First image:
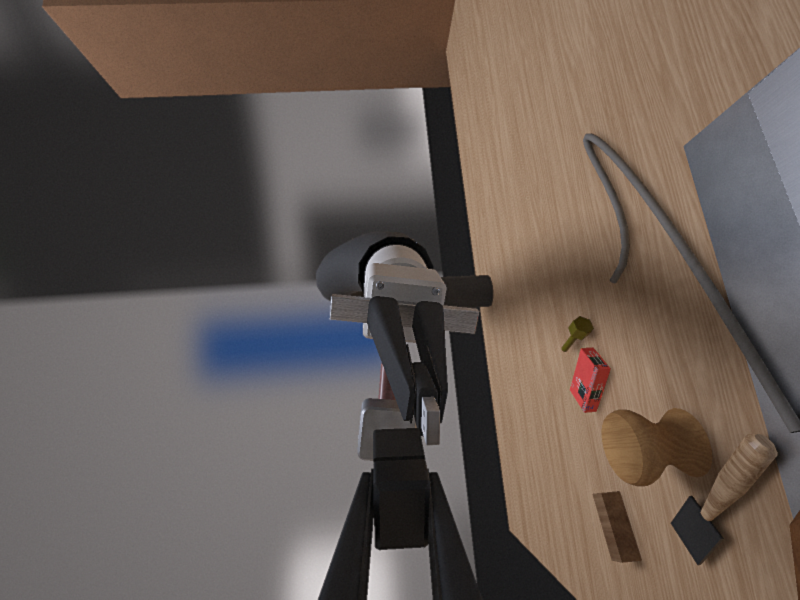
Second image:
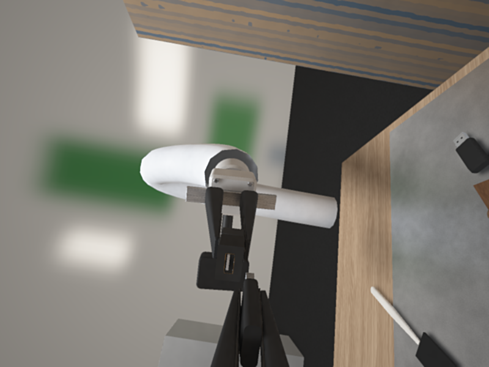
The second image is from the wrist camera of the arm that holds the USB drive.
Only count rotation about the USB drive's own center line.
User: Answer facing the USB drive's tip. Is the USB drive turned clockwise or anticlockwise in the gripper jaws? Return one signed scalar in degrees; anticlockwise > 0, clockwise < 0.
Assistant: 7
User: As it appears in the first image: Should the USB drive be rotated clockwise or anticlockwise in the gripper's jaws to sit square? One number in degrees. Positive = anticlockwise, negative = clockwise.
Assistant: -7
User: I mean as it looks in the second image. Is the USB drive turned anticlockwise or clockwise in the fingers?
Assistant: Clockwise
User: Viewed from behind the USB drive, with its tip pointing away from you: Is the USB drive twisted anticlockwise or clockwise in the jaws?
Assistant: Clockwise
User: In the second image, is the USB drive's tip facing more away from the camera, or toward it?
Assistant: Away
